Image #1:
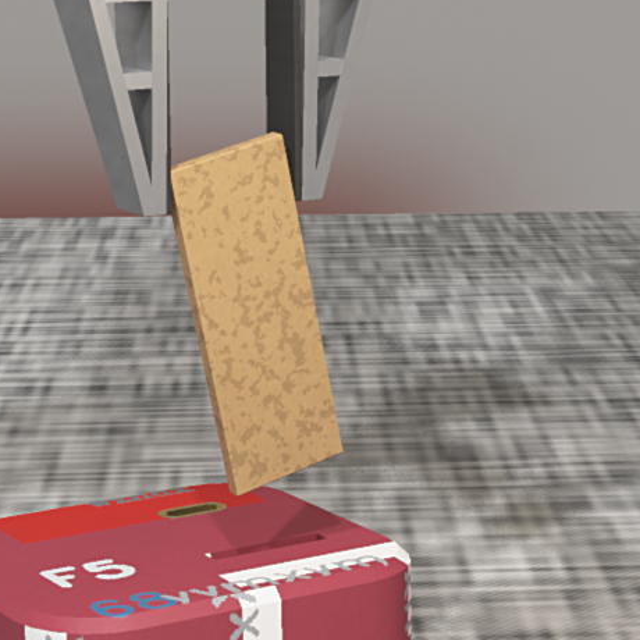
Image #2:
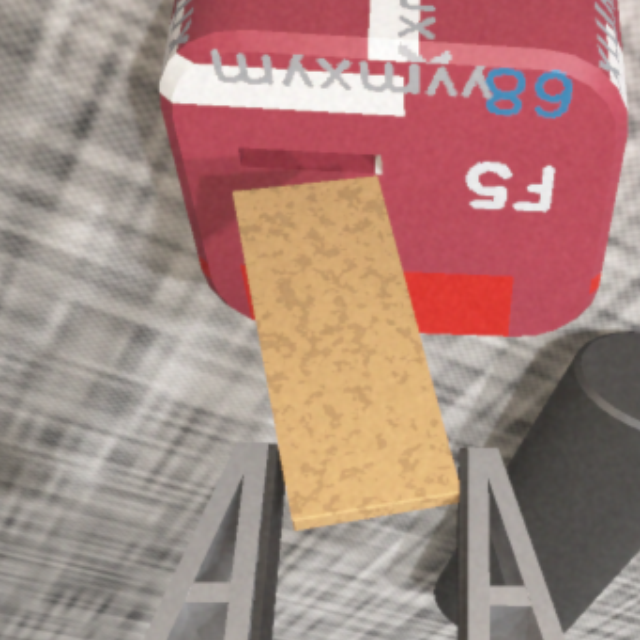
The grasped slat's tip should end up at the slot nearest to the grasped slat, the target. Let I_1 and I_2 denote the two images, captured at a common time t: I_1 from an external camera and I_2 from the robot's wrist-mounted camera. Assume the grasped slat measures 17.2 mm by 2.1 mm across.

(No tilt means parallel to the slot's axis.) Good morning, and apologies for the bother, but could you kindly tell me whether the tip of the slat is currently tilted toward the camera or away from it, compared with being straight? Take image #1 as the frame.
Away

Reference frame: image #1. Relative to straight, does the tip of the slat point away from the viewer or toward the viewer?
away

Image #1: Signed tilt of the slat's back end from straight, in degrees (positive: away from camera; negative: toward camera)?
-8.4°

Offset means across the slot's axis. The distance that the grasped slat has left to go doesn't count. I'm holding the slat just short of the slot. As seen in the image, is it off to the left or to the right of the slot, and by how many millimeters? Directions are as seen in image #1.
To the right, 2.9 mm

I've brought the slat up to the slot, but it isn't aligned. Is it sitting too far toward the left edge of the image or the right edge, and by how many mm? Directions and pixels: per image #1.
The right edge, 2.9 mm

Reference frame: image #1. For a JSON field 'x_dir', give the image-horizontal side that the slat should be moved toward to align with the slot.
left

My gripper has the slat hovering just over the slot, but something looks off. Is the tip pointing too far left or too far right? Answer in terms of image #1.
Too far right.

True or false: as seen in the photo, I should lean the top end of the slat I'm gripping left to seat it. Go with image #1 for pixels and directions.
False

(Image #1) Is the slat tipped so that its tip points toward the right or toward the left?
Its tip points toward the right.

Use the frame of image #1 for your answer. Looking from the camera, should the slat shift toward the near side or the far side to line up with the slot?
Far side
